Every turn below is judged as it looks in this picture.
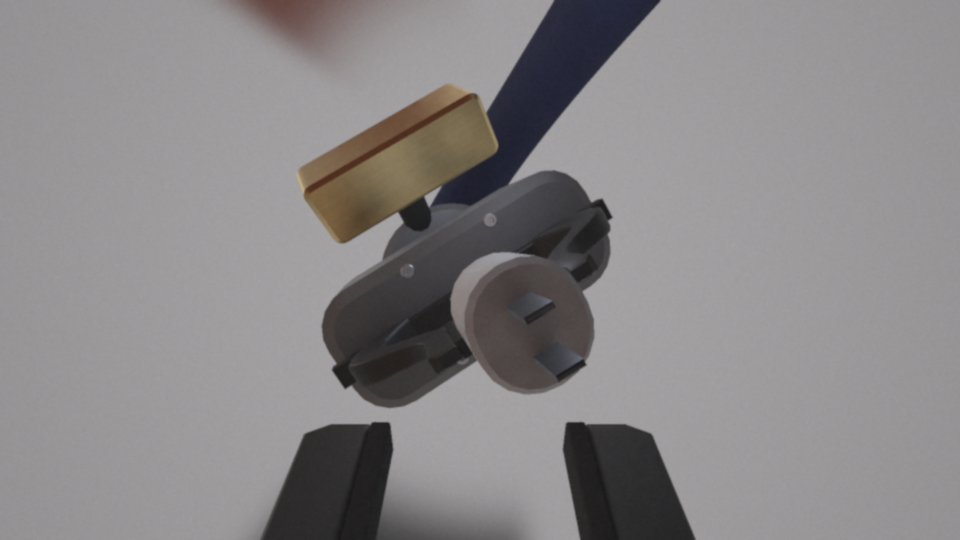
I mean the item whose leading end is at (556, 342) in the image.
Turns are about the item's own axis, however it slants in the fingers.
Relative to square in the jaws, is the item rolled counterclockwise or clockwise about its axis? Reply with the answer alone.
Clockwise
